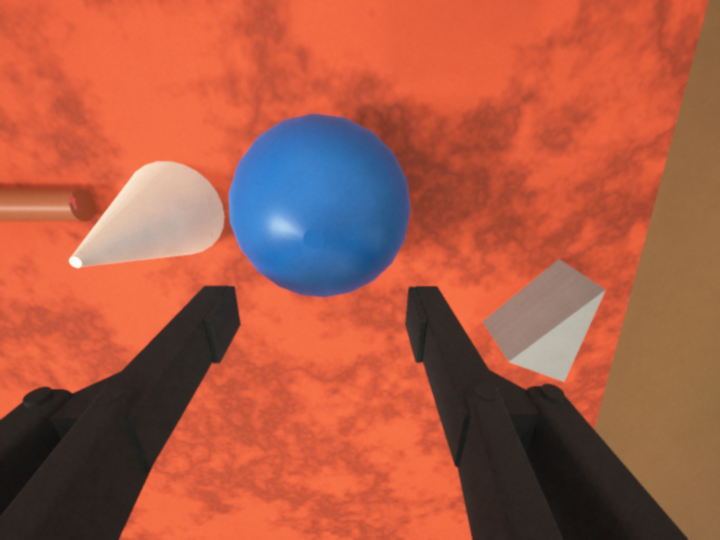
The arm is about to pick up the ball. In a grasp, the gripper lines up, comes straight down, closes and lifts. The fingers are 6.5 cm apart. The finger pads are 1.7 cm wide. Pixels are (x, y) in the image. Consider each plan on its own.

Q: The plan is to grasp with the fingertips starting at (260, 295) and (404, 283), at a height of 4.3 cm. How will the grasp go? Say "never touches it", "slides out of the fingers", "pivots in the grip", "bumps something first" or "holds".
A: slides out of the fingers

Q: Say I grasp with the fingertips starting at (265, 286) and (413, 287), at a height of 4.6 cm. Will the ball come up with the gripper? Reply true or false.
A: false
